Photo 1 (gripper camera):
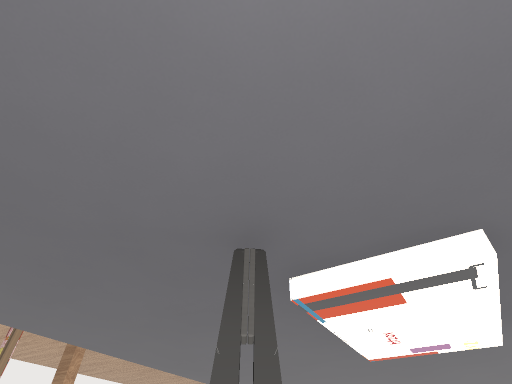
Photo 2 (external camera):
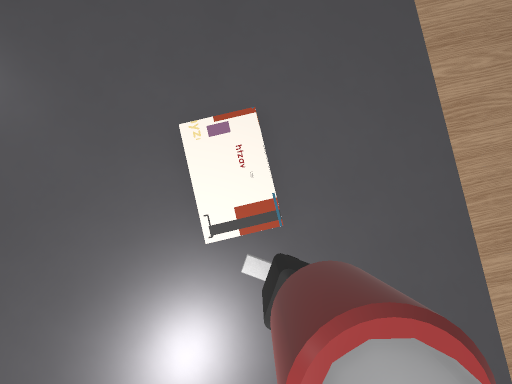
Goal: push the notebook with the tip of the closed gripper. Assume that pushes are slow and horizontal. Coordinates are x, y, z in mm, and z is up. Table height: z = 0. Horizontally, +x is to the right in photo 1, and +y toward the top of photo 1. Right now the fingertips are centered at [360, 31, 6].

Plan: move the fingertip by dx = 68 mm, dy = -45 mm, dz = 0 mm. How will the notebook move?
It slides along with almost no turn.

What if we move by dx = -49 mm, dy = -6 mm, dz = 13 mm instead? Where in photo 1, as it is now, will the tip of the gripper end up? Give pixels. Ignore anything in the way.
[125, 289]

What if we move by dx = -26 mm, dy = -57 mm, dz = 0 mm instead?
[203, 306]
